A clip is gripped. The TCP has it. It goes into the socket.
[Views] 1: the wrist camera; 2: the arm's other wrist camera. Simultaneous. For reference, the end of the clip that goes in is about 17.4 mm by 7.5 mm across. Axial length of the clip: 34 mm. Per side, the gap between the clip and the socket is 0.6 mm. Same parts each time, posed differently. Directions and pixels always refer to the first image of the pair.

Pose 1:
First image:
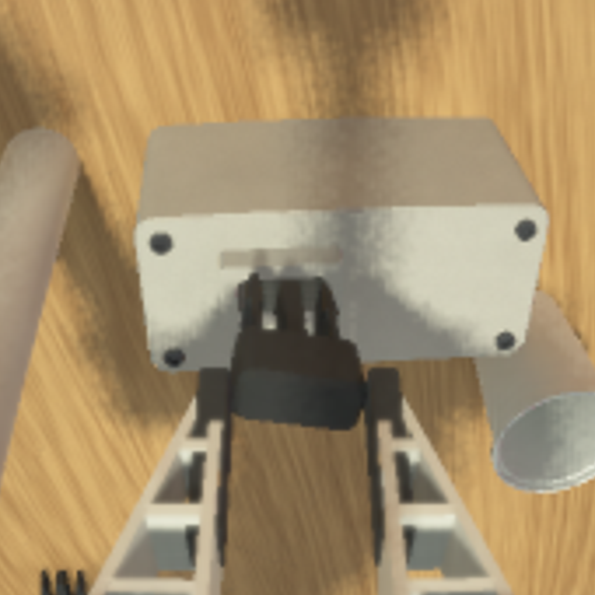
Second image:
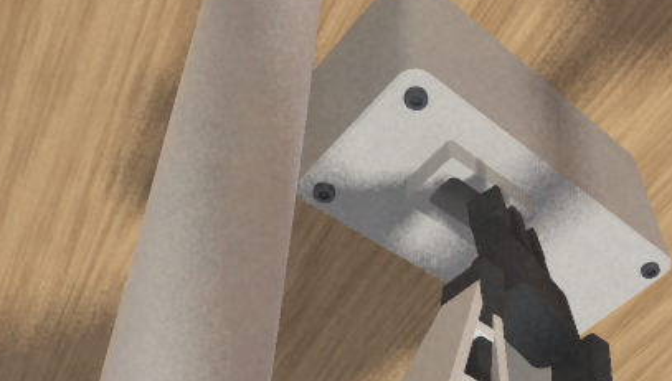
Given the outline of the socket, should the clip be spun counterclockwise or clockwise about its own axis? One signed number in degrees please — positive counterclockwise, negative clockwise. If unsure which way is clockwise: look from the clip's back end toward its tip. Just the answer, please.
13.2

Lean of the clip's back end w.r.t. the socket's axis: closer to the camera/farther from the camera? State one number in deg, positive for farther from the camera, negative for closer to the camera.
-5.0

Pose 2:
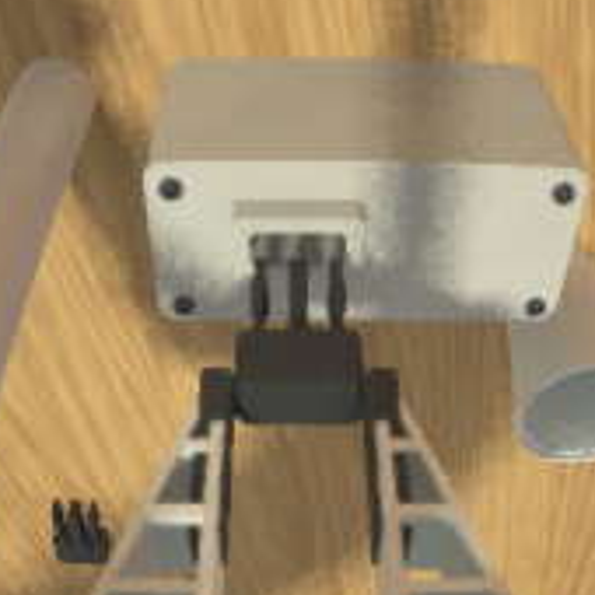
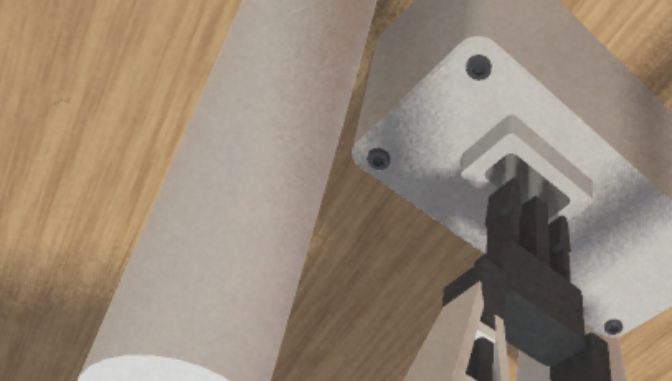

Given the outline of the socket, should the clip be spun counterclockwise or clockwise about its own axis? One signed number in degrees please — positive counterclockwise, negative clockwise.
0.0

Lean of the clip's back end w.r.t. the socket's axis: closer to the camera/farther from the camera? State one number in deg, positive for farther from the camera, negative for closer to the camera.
0.0

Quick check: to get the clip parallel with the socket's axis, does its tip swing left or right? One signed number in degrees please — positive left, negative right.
0.0

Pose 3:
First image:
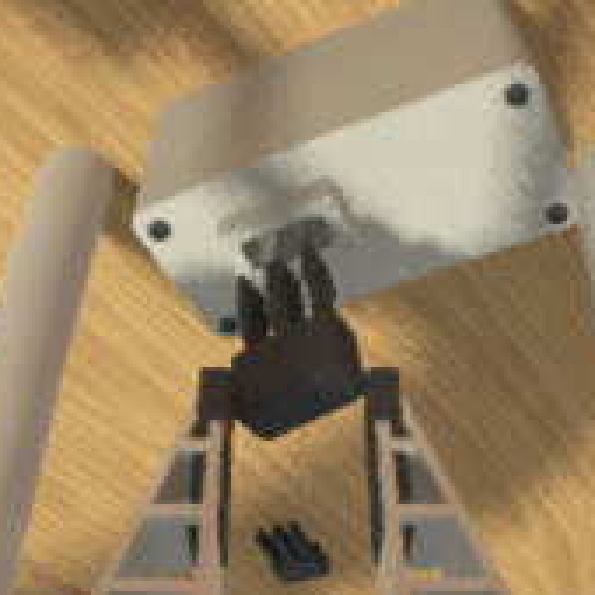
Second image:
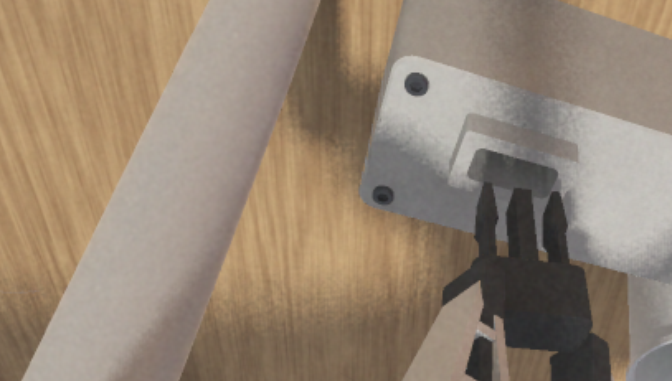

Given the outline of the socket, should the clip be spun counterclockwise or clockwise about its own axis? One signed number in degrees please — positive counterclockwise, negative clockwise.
-5.6

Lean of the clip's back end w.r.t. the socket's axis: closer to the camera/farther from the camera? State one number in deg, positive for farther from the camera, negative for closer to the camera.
0.1

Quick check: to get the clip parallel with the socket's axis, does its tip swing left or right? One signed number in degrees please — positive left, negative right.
-5.8

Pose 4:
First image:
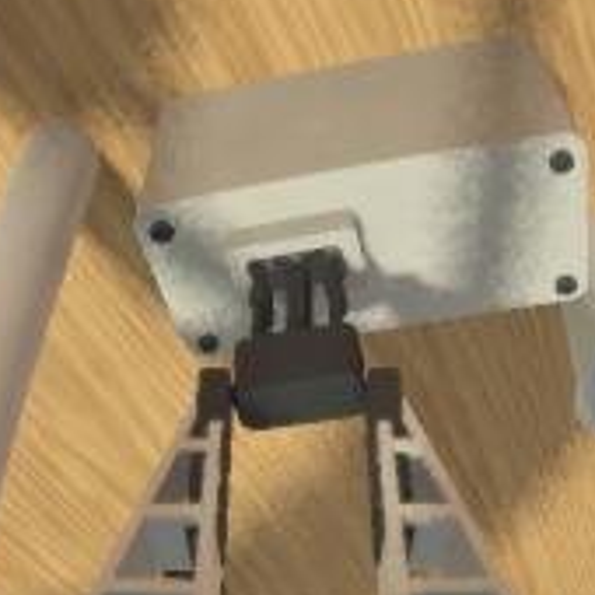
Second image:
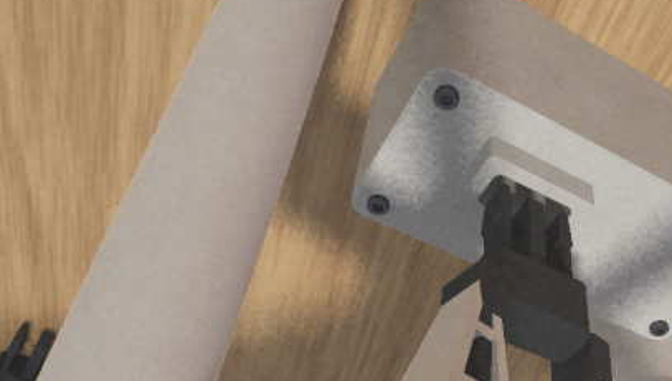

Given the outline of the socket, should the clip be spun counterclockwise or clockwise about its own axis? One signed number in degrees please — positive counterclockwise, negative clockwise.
0.0

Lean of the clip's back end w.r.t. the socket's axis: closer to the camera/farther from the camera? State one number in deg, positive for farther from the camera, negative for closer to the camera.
-0.2

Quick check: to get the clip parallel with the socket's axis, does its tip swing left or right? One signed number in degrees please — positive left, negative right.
0.1
